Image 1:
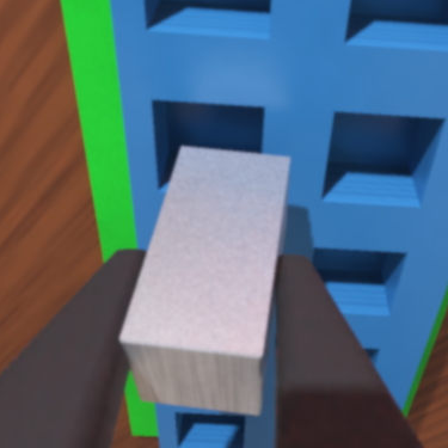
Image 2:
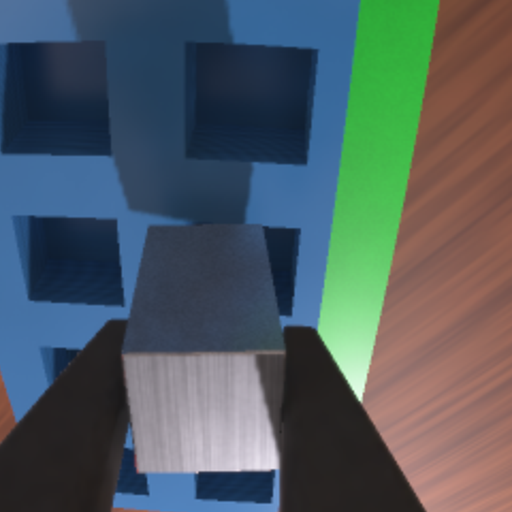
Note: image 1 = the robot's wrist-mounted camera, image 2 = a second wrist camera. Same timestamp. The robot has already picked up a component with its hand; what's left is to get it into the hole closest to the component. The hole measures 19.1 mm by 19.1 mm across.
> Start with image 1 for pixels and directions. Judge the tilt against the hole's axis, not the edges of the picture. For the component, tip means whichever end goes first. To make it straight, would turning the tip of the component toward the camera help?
No
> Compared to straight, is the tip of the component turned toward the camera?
Yes
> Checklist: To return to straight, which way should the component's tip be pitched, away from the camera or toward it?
The tip should be pitched 11° away from the camera.
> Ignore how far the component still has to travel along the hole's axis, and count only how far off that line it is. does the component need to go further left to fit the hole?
yes
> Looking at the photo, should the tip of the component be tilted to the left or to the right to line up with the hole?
To the left.
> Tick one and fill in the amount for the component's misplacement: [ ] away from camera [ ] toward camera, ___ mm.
Away from camera, 2.9 mm
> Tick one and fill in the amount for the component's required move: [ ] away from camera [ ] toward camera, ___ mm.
Toward camera, 2.9 mm
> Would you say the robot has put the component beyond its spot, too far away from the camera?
Yes
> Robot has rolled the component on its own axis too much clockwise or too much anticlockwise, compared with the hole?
anticlockwise
